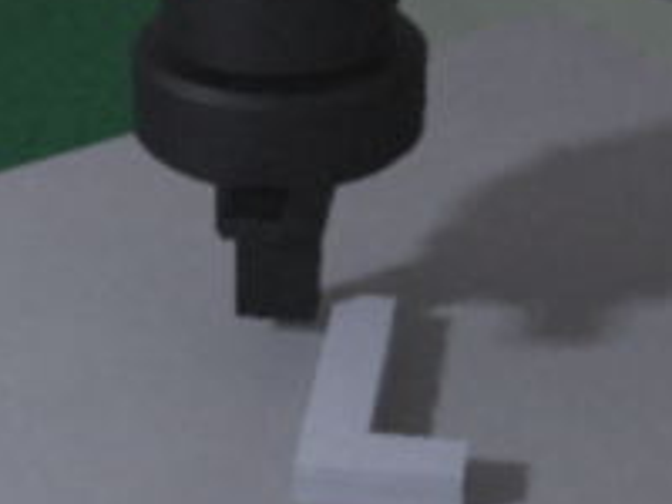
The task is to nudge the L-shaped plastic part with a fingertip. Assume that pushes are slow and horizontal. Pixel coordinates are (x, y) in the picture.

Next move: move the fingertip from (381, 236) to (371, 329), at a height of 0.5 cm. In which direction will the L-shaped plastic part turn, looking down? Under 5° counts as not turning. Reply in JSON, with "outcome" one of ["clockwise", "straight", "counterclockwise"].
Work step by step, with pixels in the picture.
In the picture, it goes mostly down.
The center of mass is at (361, 412).
The push's line passes through the center of mass.
Pushing down, through the center of mass, slides it with almost no turn.
Answer: {"outcome": "straight"}
